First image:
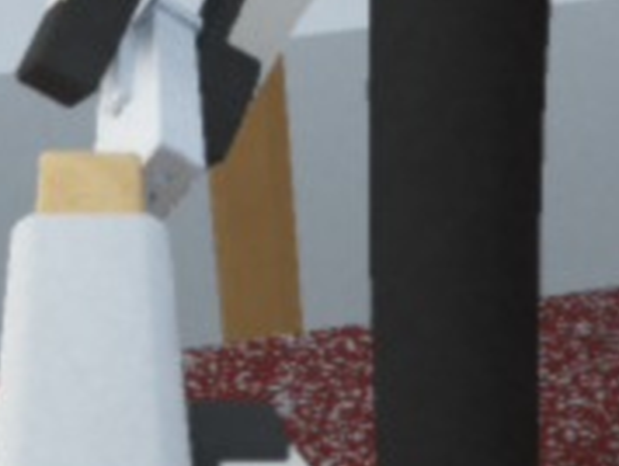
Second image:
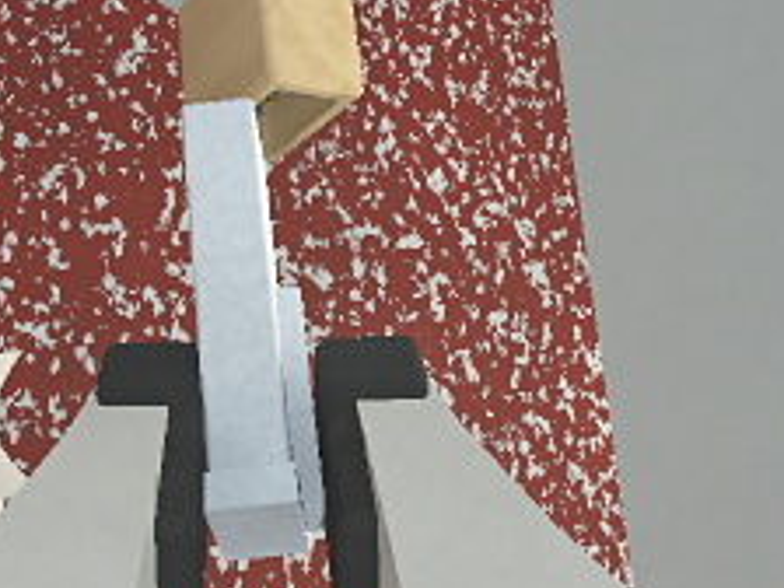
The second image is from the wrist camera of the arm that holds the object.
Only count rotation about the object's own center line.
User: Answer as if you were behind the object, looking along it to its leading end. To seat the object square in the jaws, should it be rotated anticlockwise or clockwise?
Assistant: Clockwise
